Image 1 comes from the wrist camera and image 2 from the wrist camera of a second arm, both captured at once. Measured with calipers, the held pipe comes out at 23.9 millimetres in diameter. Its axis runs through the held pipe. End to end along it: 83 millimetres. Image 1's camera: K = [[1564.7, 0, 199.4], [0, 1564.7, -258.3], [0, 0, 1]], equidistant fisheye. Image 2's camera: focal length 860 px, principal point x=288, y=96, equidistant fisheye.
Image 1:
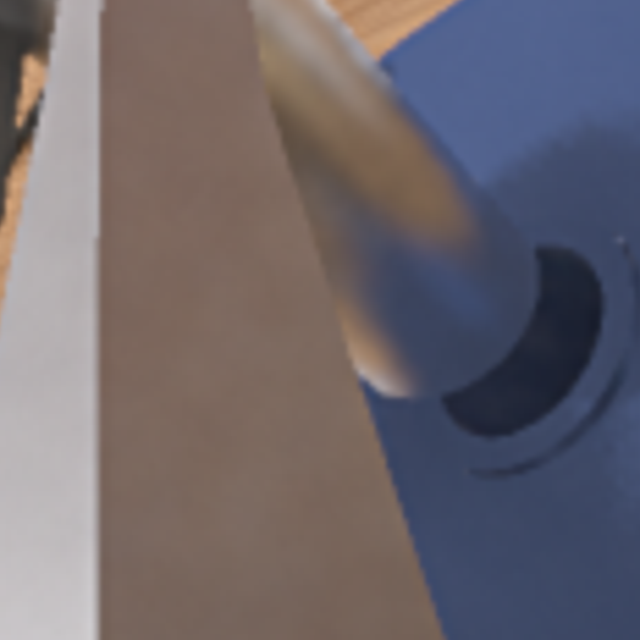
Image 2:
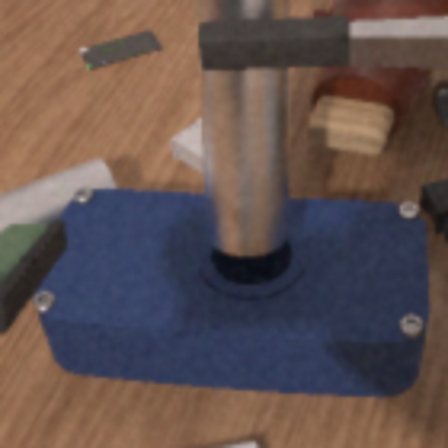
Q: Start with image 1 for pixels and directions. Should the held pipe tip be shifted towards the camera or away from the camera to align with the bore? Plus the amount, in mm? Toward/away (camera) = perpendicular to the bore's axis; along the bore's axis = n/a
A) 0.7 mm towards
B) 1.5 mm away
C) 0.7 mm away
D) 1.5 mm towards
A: D
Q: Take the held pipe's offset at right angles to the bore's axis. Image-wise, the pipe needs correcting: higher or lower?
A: Higher
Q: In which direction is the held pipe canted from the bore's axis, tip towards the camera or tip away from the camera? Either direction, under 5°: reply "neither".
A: Away
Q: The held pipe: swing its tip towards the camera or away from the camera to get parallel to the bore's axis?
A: Towards
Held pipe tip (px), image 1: x=443, y=305
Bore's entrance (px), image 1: x=518, y=339
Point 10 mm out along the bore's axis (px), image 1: x=462, y=305
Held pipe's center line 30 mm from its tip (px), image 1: x=302, y=157
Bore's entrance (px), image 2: x=251, y=254
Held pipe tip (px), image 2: x=248, y=233
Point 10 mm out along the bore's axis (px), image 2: x=250, y=231
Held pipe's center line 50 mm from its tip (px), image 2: x=244, y=72
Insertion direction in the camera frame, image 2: [0.02, 0.81, 0.59]
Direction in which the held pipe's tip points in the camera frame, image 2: [0.00, 0.92, 0.39]
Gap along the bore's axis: 11.1 mm
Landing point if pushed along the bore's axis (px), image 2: x=249, y=259
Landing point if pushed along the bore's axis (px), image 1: x=505, y=343
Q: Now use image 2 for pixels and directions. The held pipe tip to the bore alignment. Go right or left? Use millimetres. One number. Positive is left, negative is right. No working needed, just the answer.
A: -0.7
